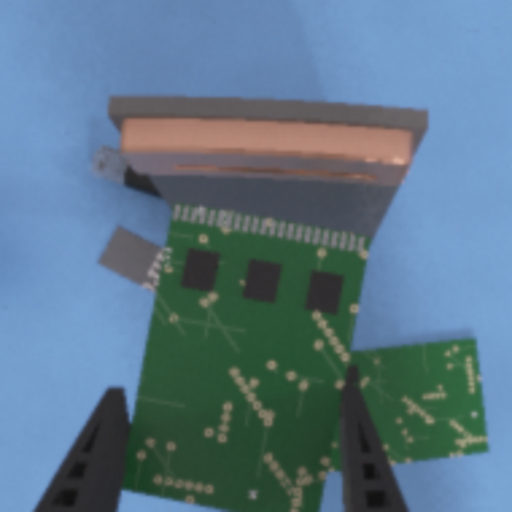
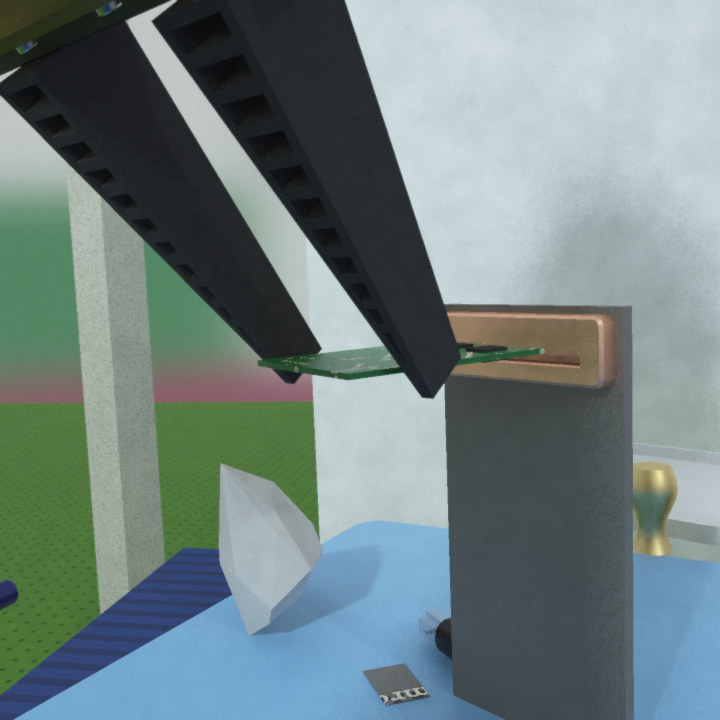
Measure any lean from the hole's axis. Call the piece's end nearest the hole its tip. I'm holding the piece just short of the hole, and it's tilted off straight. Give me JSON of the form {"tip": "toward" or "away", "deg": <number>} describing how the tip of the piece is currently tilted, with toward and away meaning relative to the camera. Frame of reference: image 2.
{"tip": "toward", "deg": 7}

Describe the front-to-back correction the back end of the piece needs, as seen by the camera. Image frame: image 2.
Leaning toward the camera

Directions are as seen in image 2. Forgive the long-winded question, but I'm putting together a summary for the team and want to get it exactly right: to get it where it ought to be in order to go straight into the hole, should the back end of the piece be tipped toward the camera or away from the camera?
Toward

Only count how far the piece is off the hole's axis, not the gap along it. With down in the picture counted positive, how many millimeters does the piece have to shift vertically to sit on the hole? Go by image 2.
4.6 mm

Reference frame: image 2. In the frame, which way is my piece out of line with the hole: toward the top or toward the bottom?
top

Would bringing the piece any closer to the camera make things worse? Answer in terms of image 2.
Yes
